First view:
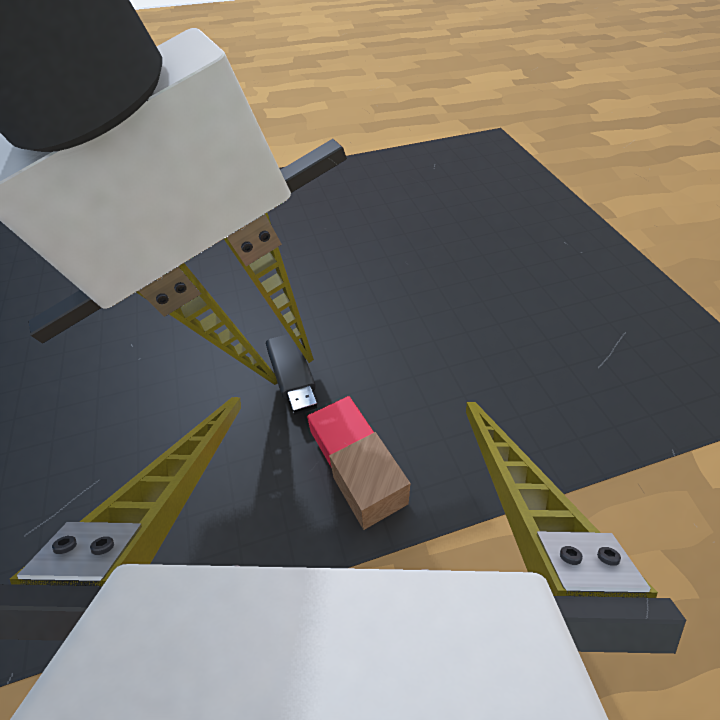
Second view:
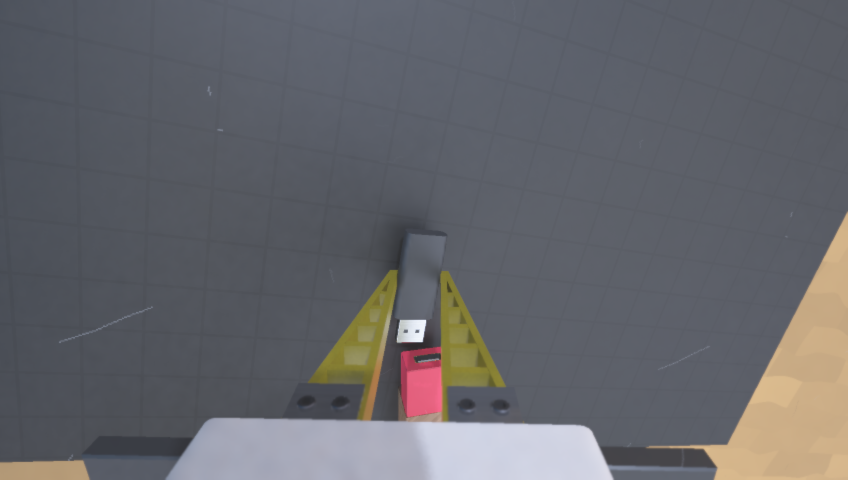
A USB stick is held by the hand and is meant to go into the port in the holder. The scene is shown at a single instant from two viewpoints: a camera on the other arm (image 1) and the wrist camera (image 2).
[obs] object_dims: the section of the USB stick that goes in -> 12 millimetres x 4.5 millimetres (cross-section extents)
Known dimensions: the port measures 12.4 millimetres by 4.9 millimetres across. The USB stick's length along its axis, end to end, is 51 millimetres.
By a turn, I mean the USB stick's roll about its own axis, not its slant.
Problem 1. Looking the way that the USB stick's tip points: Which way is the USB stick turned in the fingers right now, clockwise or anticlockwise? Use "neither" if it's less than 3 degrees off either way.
Anticlockwise
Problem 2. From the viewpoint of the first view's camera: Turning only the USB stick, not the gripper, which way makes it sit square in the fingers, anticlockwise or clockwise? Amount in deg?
17 degrees anticlockwise
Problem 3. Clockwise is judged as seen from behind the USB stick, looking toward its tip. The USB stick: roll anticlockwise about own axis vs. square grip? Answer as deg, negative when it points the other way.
17
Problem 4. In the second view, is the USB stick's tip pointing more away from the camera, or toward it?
Away
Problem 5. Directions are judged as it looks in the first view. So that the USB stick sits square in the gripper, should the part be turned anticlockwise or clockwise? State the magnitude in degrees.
17 degrees anticlockwise
